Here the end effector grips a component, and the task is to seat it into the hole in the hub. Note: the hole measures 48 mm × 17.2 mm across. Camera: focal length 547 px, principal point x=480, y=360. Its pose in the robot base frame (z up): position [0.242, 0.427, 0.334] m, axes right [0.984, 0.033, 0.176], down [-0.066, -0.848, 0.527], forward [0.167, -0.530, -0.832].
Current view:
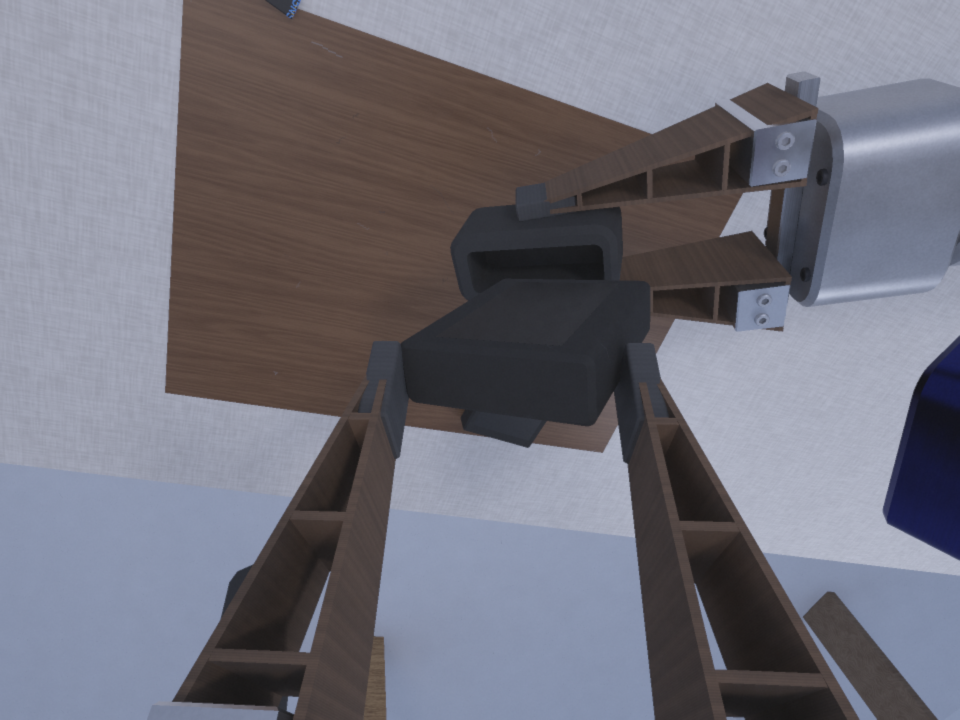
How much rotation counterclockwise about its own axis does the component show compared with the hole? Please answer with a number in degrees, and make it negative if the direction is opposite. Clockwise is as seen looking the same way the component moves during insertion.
0.3
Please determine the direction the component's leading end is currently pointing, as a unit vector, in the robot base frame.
[0.60, -0.10, -0.80]
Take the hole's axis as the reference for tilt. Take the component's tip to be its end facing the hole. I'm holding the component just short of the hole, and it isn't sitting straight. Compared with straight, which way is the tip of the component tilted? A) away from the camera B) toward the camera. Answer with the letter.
A
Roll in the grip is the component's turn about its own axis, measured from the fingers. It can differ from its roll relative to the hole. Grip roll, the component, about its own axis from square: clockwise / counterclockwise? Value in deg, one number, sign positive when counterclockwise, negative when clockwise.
5.7
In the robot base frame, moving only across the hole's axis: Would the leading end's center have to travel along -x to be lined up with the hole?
yes
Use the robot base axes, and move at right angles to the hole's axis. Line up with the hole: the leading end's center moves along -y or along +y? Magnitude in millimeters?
4.0 mm -y
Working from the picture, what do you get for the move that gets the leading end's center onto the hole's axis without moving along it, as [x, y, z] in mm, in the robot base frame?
[-14.4, -4.0, -7.2]
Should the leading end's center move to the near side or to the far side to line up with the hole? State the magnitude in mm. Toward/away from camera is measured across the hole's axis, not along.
6.8 mm to the far side
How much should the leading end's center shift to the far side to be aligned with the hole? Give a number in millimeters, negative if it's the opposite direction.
6.8
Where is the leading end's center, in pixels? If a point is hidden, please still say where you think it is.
x=572, y=304
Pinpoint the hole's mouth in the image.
x=534, y=270
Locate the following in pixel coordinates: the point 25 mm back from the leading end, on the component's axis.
x=544, y=331
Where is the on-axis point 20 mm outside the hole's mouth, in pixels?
x=523, y=300
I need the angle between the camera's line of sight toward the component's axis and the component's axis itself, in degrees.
24.6
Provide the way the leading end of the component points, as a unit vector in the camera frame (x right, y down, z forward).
[0.45, -0.37, 0.81]
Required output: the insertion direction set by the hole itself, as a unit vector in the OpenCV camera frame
[0.26, -0.60, 0.76]
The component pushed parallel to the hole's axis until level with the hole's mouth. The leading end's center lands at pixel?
x=581, y=266
